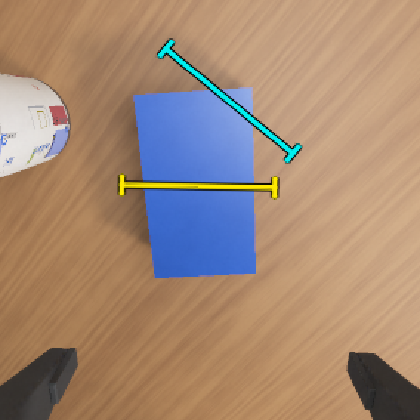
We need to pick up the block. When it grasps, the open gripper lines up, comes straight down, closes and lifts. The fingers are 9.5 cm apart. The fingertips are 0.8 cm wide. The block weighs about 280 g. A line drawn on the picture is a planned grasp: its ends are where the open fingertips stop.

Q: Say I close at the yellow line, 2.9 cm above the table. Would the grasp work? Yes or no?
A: Yes
